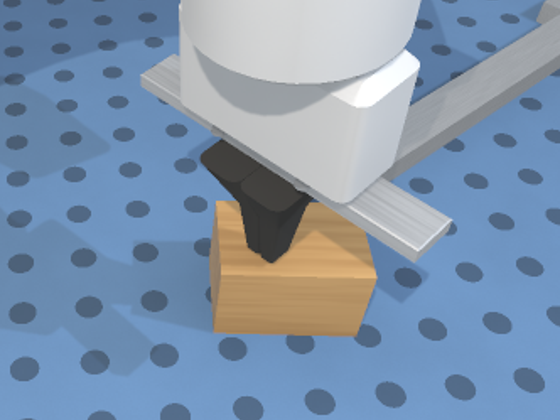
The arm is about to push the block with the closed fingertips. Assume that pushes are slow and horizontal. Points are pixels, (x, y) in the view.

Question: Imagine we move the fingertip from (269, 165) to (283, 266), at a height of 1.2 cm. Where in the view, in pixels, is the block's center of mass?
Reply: (285, 268)

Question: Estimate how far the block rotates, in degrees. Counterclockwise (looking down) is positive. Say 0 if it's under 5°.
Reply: 0
